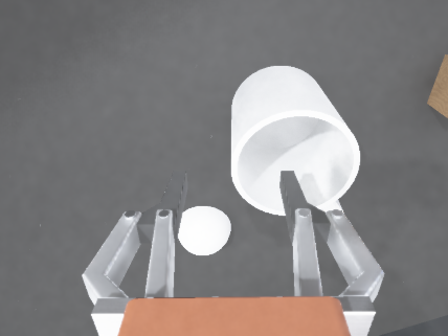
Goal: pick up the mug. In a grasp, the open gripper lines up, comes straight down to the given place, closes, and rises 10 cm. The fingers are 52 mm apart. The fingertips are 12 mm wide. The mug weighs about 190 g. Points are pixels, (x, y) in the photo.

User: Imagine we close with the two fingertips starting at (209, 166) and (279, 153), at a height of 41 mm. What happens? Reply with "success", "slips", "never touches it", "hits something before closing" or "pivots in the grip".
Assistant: success
